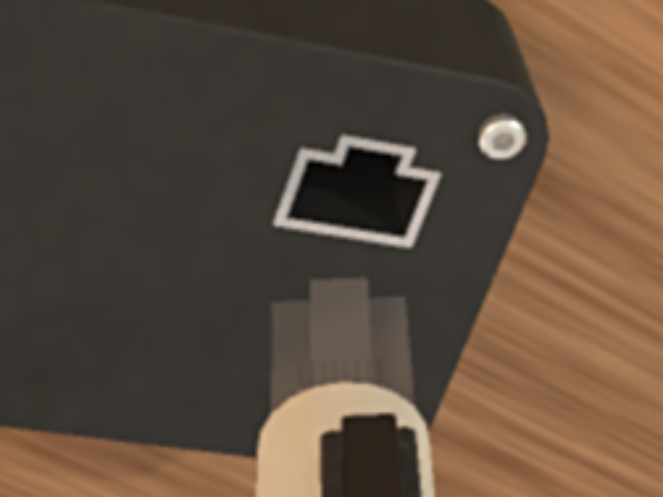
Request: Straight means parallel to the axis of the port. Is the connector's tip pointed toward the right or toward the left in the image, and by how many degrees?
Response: Toward the right, 5°

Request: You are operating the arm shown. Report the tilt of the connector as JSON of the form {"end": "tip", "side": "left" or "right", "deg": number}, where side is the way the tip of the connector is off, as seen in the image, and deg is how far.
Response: {"end": "tip", "side": "right", "deg": 5}

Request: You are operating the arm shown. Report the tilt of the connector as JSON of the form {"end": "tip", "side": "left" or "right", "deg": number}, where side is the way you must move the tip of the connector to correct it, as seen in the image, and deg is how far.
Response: {"end": "tip", "side": "left", "deg": 5}

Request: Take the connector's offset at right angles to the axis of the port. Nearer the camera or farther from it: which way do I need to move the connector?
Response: Nearer the camera.

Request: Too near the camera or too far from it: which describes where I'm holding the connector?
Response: Too far from it.

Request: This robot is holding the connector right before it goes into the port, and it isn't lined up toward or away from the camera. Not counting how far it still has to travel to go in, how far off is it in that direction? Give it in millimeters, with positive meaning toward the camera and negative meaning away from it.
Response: -2.2 mm

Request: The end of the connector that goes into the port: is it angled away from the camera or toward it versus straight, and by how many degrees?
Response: Away from the camera, 3°

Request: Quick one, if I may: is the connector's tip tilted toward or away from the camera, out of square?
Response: Away

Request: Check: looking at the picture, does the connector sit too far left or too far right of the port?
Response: Too far left

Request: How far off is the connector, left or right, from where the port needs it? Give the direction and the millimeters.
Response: 3.8 mm left

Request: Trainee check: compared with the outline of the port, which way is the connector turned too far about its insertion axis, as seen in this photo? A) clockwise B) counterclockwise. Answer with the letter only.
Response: B

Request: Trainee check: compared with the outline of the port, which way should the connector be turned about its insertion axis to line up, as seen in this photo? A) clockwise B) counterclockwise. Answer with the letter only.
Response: A

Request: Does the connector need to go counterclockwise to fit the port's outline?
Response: No
